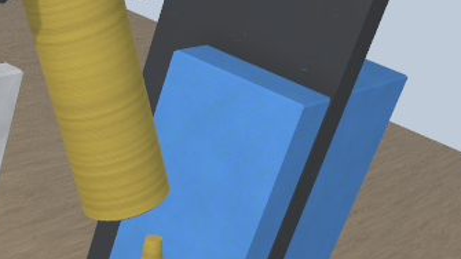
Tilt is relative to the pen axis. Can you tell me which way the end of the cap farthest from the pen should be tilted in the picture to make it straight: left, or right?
Right
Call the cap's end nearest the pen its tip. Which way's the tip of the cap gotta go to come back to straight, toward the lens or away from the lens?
Toward
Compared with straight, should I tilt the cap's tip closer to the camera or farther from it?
Closer to the camera.
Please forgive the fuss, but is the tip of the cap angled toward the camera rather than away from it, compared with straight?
No
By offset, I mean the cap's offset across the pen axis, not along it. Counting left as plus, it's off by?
4.0 mm
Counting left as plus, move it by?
-4.0 mm
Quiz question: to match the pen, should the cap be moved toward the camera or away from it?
Toward it
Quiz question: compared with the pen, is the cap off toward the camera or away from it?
Away from it
